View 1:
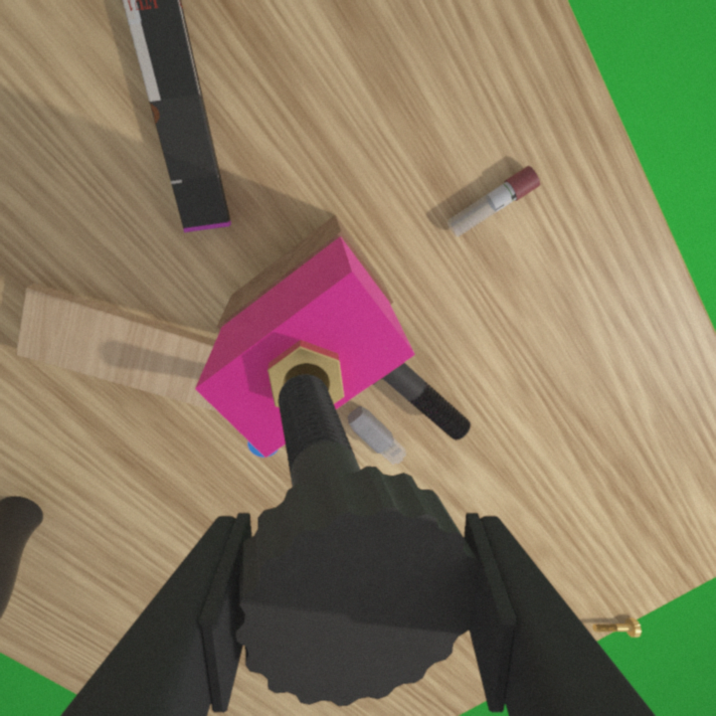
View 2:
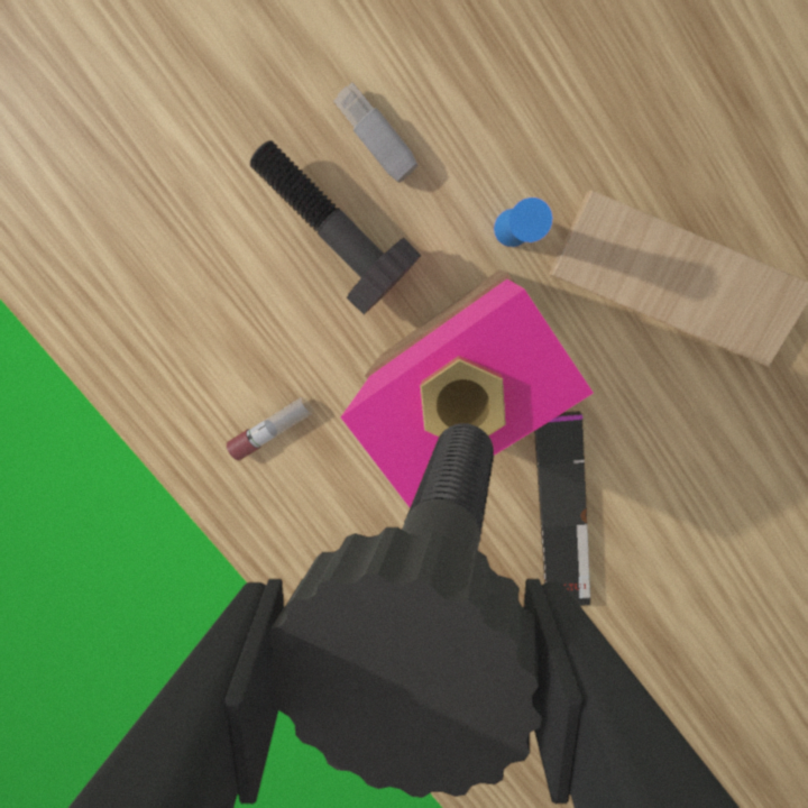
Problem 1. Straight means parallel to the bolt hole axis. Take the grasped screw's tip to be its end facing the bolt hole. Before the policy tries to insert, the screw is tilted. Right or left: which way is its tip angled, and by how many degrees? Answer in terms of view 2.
Right, 7.3 degrees
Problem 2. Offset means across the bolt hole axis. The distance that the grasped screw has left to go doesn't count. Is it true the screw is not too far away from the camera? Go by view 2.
No
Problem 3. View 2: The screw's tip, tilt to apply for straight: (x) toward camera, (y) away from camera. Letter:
y
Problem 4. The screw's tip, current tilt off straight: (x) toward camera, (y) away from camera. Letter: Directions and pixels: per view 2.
x
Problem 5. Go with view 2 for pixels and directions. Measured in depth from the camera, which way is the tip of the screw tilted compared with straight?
Toward the camera
